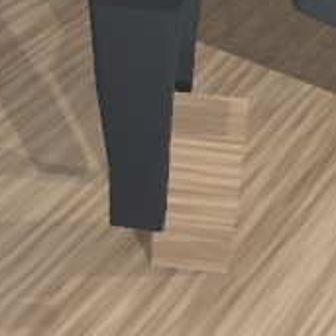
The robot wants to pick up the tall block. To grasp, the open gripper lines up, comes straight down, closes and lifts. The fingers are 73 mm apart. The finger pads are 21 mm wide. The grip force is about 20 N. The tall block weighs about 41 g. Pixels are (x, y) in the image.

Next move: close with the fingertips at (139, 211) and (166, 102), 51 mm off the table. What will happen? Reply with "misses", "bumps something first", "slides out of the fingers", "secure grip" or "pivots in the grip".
secure grip
